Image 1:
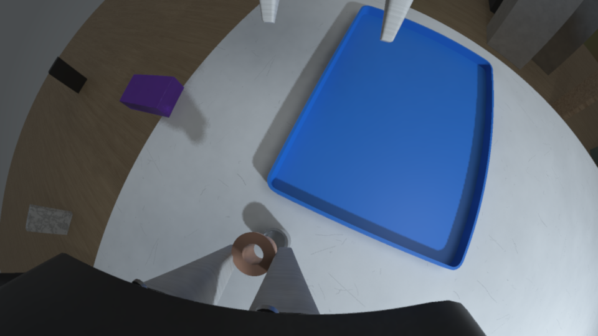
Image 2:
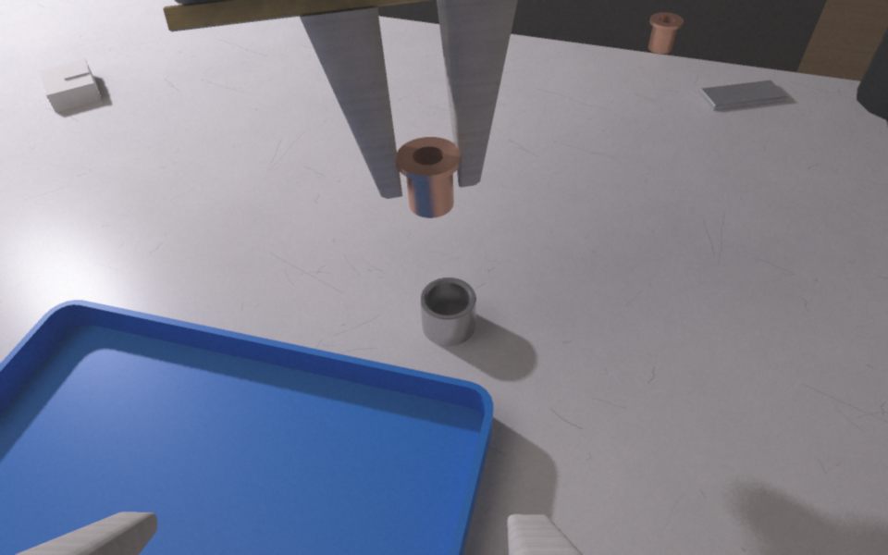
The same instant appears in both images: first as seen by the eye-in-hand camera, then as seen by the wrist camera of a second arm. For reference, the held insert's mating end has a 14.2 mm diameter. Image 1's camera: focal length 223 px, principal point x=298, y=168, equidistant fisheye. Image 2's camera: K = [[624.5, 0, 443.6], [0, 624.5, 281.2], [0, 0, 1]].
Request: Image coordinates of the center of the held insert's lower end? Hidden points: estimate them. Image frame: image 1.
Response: x=262, y=249
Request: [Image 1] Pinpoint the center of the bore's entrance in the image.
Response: x=273, y=242
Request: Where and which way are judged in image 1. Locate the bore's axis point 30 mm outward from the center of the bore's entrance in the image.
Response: x=262, y=246
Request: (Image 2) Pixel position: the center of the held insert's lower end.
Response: x=431, y=203
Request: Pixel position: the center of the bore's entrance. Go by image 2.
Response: x=447, y=297
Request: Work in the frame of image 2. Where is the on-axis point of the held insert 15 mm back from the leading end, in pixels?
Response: x=428, y=164
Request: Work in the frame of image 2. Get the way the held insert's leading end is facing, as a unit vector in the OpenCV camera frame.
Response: [0.04, 0.68, 0.73]
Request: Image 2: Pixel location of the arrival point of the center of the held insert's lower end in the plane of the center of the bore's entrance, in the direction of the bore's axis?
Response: x=436, y=300
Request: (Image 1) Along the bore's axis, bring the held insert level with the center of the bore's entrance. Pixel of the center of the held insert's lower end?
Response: x=279, y=241
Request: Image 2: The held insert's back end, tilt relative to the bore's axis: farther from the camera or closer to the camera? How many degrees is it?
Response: 0°
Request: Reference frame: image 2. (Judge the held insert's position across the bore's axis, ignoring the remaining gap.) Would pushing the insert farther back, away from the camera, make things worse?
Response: No
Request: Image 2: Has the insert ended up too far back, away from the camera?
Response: No
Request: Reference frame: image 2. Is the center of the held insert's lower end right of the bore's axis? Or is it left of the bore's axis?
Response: left
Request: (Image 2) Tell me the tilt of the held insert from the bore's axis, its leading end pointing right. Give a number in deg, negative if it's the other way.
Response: +1
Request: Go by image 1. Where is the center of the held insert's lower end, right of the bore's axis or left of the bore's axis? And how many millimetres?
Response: right, 4 mm
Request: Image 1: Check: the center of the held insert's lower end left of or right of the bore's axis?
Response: right
